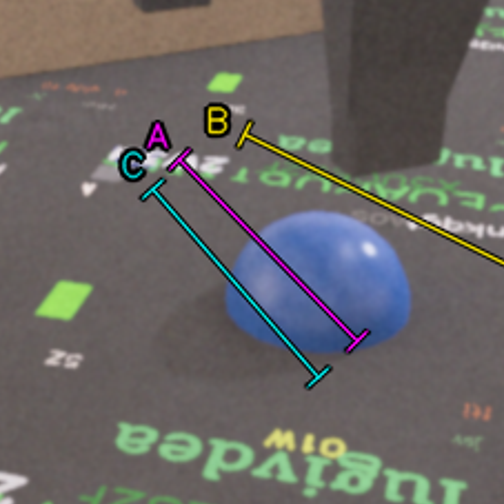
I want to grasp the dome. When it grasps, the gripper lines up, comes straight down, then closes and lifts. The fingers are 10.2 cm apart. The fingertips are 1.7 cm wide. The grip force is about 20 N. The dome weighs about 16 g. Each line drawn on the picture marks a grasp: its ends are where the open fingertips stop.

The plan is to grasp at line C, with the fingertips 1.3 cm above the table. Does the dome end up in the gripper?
No
